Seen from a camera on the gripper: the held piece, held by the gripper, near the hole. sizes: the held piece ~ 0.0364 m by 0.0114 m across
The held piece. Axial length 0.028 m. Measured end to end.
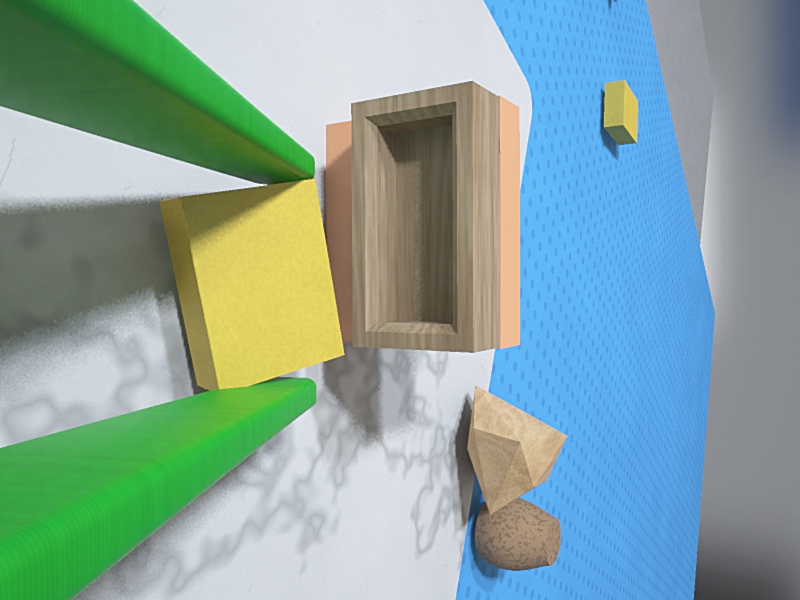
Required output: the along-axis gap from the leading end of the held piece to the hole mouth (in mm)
13.5
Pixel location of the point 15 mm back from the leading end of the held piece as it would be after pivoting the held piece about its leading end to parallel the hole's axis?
(266,266)
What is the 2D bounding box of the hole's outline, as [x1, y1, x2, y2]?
[371, 112, 448, 324]
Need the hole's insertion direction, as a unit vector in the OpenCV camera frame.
[0.53, -0.02, 0.85]
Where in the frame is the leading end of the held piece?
(316,268)
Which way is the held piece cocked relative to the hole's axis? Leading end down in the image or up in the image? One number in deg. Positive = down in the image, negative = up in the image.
-14
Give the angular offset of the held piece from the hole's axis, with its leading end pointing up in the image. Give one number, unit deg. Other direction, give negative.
14
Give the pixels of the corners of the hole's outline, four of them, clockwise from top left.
(371,124), (447,112), (448,324), (373,322)
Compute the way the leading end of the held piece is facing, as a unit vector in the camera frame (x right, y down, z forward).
[0.78, -0.22, 0.59]
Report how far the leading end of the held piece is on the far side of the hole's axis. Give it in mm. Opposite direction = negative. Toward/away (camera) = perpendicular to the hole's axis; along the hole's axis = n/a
13.5
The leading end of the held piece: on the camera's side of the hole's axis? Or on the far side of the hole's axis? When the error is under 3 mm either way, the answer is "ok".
Far side
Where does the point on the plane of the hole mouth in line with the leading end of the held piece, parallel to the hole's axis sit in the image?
(353,269)
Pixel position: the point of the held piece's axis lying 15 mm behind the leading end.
(251,283)
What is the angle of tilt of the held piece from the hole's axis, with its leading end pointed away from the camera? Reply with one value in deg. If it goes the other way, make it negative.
-19
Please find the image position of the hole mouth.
(409,221)
